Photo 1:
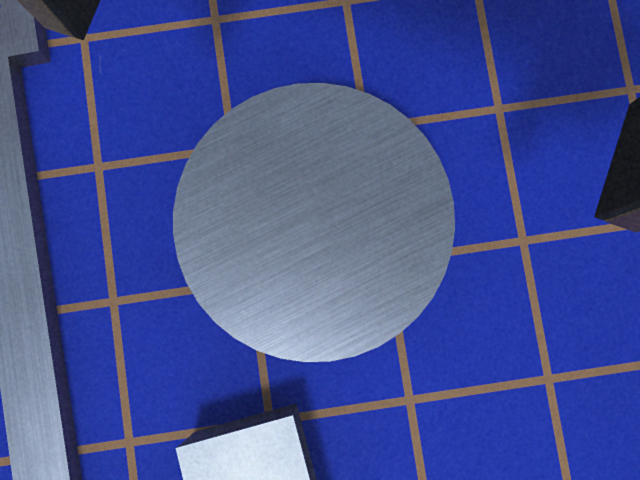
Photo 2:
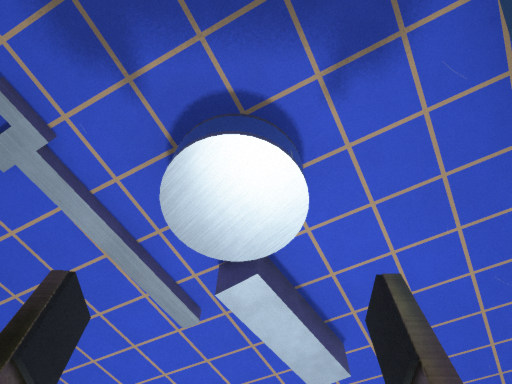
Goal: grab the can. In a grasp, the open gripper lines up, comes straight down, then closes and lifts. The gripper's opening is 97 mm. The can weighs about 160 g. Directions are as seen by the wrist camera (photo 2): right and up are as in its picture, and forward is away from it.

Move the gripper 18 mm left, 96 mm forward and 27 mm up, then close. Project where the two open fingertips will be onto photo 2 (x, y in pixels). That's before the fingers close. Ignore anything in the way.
(131, 204) and (289, 206)

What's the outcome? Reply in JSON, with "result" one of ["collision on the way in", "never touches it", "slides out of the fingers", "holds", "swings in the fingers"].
{"result": "collision on the way in"}
